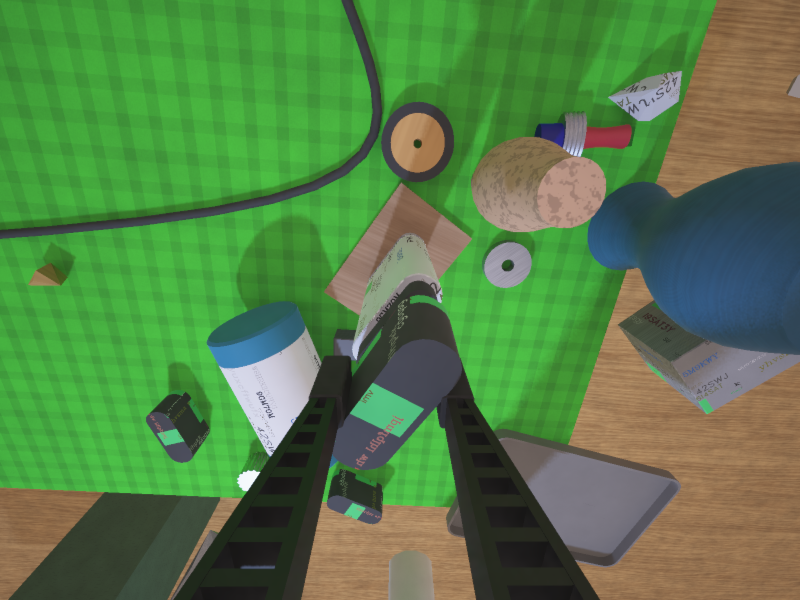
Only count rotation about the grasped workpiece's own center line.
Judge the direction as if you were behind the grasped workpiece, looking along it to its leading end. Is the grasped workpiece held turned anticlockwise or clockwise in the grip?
Clockwise

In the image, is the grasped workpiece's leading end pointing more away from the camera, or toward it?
Away

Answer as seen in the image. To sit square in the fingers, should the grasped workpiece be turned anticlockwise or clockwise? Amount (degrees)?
Anticlockwise, 31.5°
